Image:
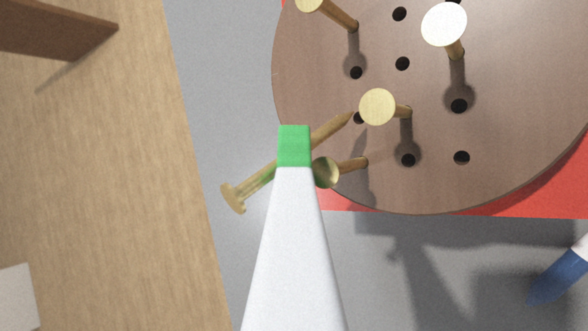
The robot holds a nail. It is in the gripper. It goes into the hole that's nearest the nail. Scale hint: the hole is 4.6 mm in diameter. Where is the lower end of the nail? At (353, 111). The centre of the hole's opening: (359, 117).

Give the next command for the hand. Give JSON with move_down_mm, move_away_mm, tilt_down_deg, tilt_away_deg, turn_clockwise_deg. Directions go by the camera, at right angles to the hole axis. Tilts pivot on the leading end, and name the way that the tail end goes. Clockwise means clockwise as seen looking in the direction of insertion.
{"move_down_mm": 1.8, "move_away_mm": 2.1, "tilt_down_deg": -30, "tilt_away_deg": -18, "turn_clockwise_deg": 0}
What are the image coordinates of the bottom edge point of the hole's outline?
(358, 124)
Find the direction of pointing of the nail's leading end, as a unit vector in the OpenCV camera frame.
[0.70, -0.52, 0.49]
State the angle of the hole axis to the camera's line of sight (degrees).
20°
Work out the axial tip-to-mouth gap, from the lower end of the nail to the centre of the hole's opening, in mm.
12.2 mm
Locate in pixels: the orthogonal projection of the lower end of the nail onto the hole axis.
(346, 116)
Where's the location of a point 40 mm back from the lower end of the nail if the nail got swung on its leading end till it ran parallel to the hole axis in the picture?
(286, 103)
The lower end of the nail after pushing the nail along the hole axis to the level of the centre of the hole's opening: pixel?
(365, 113)
